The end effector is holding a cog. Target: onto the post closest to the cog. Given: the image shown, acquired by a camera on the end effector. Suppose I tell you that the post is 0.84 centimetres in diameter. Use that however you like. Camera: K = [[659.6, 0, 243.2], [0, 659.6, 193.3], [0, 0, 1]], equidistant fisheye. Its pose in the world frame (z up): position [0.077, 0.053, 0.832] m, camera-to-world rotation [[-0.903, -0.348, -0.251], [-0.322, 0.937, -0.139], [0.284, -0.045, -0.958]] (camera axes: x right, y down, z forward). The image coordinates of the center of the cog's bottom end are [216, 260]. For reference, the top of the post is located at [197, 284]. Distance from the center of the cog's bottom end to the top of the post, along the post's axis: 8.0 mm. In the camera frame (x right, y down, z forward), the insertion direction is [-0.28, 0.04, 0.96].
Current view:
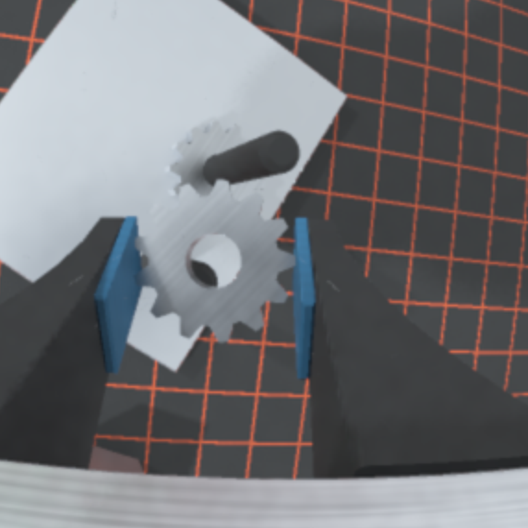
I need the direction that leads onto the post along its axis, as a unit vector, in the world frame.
[0.00, 0.00, -1.00]
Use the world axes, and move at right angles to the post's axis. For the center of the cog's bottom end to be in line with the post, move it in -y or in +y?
+y
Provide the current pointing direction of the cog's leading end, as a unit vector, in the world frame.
[-0.31, -0.06, -0.95]
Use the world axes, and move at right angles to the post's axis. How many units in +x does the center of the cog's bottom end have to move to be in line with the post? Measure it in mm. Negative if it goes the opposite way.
0
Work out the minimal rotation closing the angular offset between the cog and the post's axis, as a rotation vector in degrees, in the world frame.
[4, -18, 0]
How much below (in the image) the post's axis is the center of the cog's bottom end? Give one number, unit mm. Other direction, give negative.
-5
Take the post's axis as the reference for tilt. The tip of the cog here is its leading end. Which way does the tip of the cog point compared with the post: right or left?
Right
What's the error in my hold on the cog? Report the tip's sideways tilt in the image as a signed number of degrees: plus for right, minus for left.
18.1°
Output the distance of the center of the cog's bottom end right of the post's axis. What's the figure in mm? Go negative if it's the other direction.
1
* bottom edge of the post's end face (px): [198, 298]
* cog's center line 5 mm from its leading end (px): [214, 261]
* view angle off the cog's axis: 4.1 degrees
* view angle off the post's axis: 13.5 degrees
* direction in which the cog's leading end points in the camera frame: [0.03, 0.09, 1.00]
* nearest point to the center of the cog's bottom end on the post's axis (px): [208, 288]
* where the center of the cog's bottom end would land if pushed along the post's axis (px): [205, 258]
